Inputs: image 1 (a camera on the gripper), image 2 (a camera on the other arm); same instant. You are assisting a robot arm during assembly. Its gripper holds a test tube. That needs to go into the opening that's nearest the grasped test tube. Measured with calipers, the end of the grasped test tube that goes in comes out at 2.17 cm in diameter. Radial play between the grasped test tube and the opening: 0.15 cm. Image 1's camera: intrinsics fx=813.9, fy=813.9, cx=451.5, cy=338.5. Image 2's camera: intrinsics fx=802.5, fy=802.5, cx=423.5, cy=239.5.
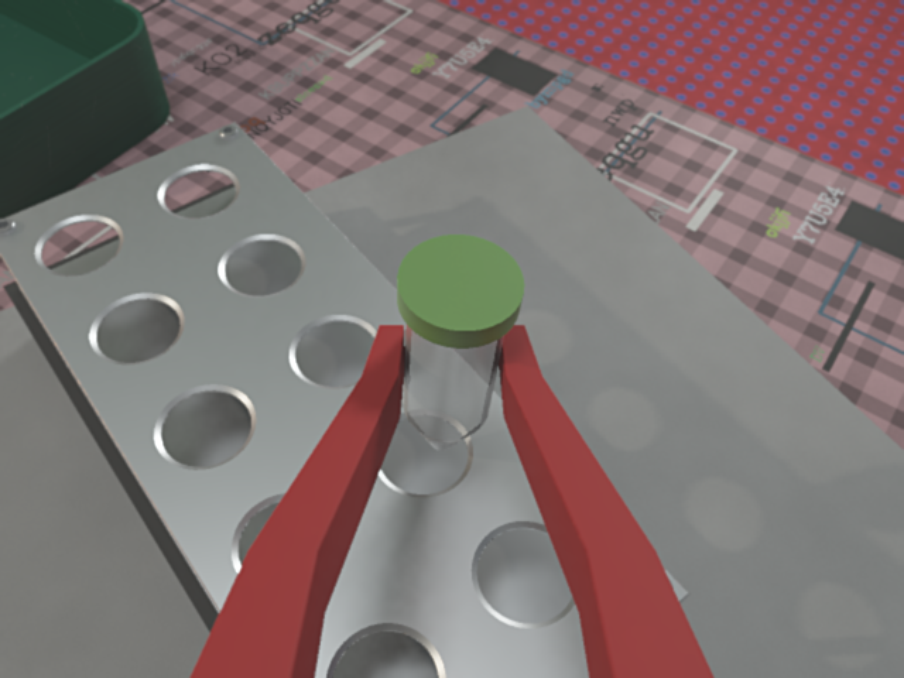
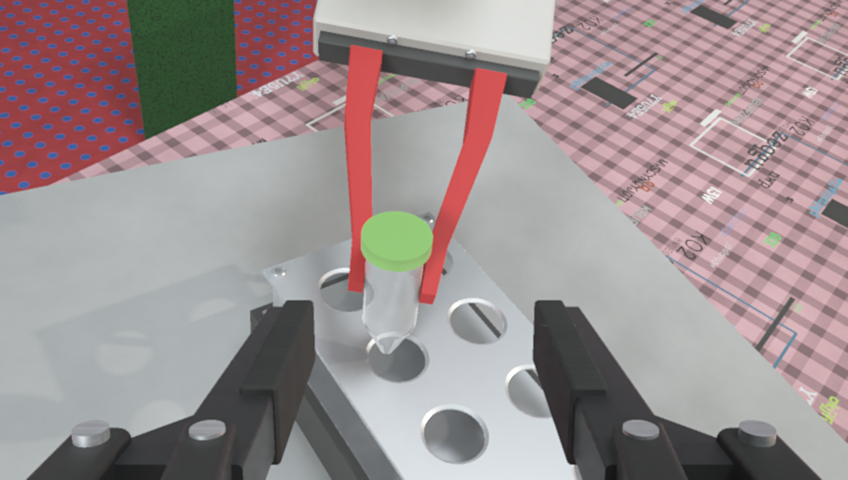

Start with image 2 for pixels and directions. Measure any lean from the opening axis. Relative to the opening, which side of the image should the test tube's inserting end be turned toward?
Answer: Left
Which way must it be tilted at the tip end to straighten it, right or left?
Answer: left
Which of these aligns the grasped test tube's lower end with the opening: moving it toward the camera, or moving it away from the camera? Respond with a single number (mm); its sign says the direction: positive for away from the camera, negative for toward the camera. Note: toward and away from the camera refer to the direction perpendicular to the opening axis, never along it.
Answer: 1
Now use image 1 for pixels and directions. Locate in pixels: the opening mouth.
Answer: (422, 451)
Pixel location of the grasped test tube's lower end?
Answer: (441, 441)
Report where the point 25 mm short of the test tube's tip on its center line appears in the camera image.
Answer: (447, 390)
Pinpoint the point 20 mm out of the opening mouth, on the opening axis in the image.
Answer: (423, 412)
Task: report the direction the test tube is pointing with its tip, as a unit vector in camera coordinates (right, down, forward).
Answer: [-0.07, 0.60, 0.80]
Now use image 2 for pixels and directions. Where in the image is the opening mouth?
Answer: (397, 356)
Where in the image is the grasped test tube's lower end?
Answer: (386, 348)
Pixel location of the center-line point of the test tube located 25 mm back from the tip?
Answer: (390, 309)
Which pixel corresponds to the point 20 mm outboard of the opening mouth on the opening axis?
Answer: (402, 326)
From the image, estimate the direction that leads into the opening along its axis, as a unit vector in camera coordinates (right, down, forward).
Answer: [-0.13, 0.72, 0.69]
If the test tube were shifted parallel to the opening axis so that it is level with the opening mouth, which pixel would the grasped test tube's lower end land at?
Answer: (385, 355)
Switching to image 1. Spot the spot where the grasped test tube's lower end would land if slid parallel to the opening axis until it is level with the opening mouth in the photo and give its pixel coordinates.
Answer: (441, 450)
